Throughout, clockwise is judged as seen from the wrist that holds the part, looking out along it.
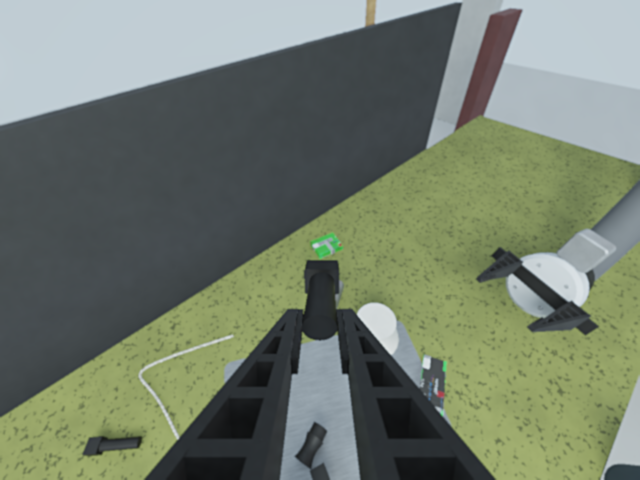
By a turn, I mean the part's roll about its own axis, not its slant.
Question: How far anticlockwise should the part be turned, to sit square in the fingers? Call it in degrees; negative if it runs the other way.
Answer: 0
